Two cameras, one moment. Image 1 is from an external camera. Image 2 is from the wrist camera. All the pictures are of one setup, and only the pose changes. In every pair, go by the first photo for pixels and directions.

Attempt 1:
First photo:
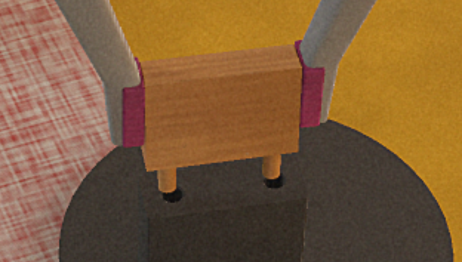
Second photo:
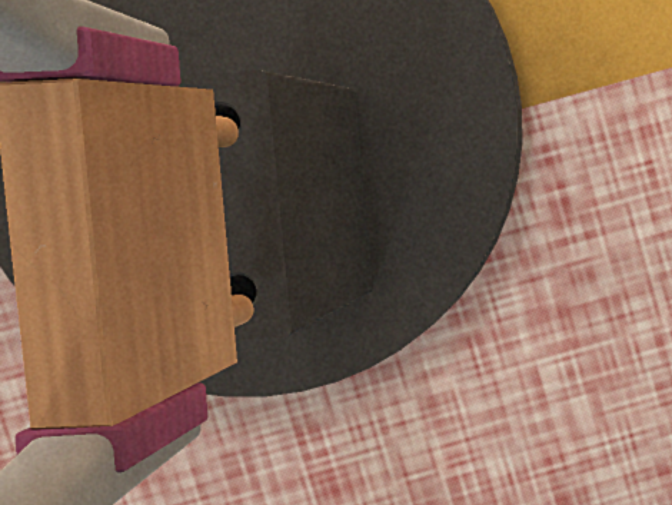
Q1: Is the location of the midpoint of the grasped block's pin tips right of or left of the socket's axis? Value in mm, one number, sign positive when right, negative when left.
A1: -1.4
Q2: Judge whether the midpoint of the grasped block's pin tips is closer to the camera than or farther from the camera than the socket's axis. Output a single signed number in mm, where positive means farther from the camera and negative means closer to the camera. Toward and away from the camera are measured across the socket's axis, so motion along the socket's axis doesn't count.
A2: -3.8
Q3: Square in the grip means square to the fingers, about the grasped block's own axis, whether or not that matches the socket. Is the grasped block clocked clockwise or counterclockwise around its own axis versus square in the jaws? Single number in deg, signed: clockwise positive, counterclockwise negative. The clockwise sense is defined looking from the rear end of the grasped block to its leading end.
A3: 0
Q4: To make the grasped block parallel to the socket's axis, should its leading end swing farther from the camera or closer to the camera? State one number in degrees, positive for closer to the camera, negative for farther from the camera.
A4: -3

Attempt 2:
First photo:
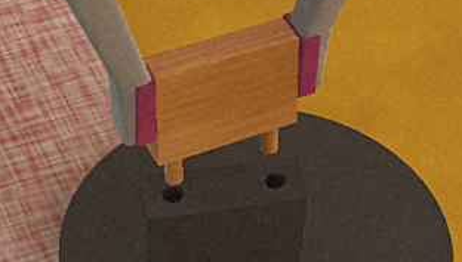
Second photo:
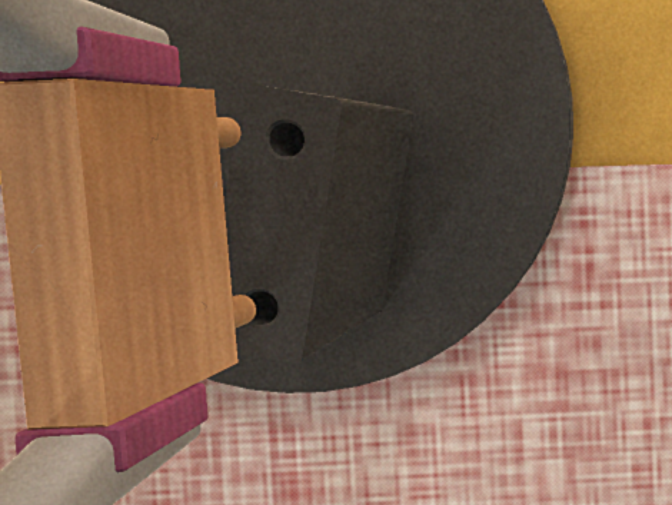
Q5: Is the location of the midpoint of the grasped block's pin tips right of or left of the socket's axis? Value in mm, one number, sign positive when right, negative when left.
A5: -0.9
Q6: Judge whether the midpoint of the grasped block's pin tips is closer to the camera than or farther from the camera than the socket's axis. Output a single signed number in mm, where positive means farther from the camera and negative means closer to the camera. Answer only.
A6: 4.7
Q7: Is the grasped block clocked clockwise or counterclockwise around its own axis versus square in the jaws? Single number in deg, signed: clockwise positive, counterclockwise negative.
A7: 0
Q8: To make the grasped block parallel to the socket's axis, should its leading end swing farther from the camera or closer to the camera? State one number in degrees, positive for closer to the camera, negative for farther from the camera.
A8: -3

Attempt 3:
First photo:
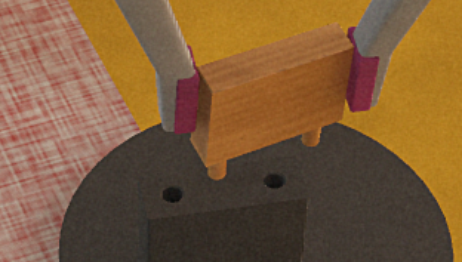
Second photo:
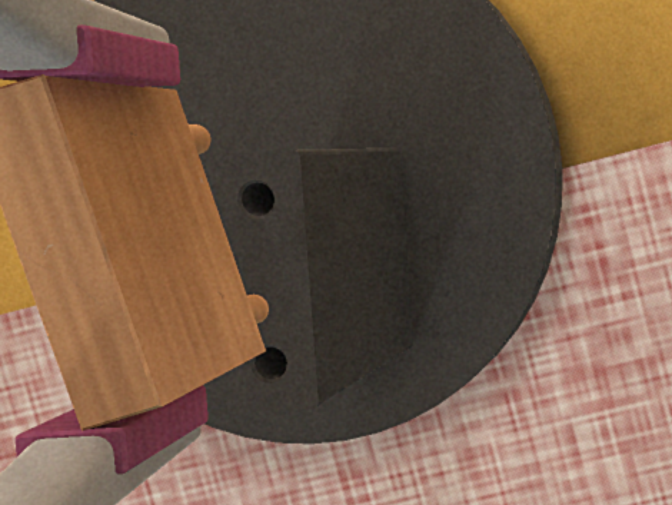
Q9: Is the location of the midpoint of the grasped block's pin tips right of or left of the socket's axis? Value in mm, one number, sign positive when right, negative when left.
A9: 12.1
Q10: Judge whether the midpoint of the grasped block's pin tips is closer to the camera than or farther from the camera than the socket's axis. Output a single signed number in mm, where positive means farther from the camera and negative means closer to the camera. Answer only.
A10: 3.4
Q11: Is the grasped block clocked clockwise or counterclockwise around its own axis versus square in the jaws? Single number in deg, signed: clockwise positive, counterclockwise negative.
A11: -14
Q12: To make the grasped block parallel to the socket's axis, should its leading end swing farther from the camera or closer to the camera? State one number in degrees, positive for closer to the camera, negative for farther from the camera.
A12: 6
